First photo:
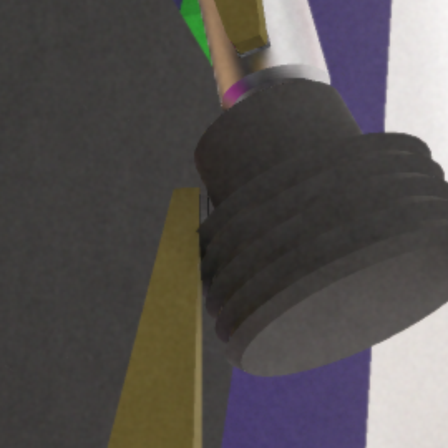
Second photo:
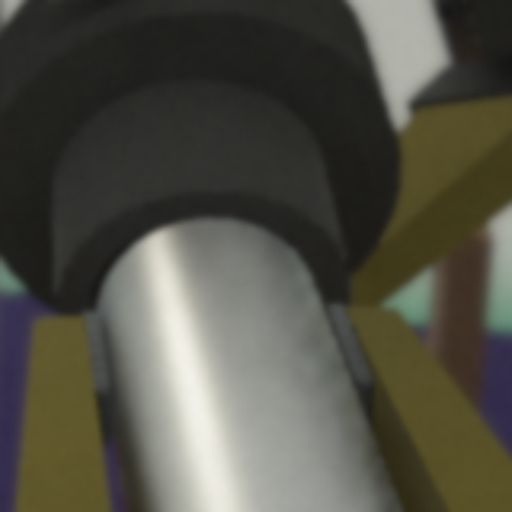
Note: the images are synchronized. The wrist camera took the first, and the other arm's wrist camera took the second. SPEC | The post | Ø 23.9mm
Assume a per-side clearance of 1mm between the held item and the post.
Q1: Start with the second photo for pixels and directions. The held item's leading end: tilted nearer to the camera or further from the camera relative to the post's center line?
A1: Further
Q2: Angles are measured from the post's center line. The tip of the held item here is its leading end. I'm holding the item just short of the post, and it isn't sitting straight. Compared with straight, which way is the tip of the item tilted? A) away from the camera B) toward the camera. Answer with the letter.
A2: A
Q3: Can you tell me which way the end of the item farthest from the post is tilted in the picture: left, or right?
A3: Right
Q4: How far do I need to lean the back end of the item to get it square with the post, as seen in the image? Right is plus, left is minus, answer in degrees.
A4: -4°
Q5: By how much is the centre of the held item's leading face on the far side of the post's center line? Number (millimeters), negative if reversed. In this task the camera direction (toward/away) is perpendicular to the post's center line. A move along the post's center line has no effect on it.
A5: 3
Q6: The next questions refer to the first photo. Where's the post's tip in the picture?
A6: (277, 102)
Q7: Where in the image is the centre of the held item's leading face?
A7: (268, 133)
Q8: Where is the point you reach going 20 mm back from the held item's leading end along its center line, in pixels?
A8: (308, 211)
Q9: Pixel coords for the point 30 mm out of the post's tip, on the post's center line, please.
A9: (310, 232)
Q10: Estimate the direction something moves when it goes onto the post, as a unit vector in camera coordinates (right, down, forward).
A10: [-0.16, -0.88, 0.44]
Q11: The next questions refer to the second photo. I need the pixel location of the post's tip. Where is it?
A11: (204, 307)
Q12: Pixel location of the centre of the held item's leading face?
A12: (202, 304)
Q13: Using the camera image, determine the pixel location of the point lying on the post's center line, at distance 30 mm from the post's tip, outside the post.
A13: (174, 190)
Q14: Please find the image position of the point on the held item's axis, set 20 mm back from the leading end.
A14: (188, 196)
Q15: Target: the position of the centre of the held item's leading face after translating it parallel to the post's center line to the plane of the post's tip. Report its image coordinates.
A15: (209, 333)
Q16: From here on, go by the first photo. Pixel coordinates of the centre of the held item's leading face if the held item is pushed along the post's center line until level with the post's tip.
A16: (261, 106)
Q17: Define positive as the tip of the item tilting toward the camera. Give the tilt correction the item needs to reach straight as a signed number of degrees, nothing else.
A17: 4
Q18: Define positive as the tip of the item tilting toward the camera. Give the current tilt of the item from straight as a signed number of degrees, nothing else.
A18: -4
